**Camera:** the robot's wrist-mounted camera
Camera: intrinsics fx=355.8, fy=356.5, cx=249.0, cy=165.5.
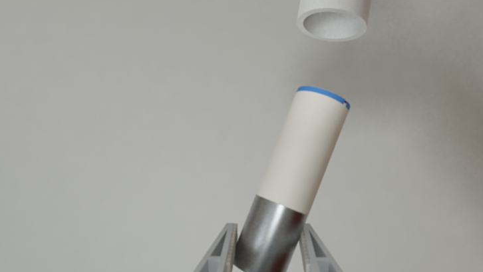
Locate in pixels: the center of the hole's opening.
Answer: (331, 26)
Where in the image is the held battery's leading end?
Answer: (323, 97)
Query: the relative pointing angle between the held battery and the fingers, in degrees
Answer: 71 degrees
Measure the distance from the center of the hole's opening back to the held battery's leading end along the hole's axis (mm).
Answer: 27.8 mm
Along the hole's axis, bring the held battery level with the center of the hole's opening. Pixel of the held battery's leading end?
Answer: (335, 27)
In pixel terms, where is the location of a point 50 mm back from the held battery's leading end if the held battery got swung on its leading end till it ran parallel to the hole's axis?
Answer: (301, 228)
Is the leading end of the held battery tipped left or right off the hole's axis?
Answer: right
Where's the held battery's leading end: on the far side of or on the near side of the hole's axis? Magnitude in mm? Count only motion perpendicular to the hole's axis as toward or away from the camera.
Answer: far side, 0.5 mm
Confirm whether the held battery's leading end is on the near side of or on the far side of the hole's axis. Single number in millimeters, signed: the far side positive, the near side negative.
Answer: +0.5
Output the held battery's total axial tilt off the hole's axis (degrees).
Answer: 12 degrees
